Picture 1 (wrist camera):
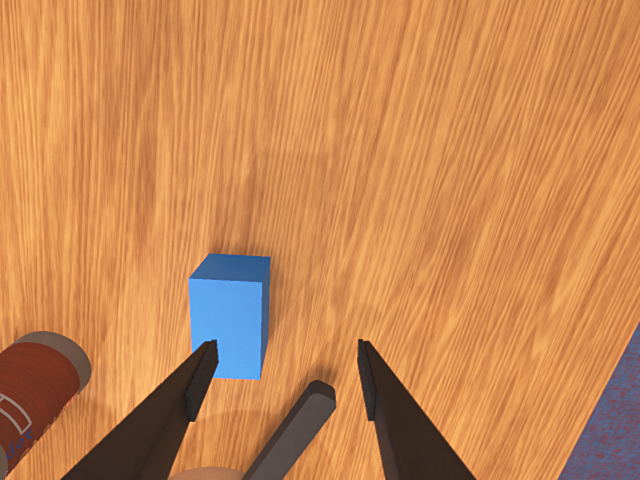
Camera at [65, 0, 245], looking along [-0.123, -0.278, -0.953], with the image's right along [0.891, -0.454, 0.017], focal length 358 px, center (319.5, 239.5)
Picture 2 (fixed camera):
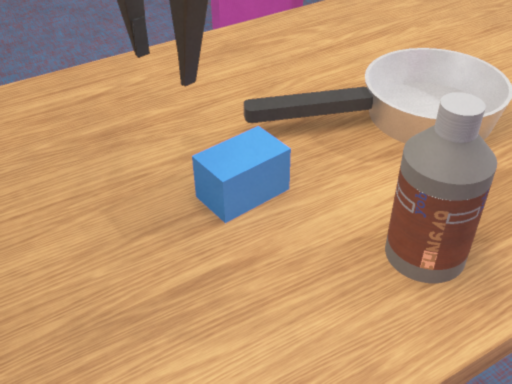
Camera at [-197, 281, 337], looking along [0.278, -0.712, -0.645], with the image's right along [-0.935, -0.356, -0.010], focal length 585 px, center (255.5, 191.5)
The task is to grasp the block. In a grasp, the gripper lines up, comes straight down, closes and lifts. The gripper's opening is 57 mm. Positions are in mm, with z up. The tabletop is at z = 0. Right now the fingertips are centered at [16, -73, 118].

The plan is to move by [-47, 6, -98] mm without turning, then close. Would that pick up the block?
Yes.

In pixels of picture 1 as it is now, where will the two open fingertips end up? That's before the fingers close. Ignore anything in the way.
[191, 284] and [275, 285]
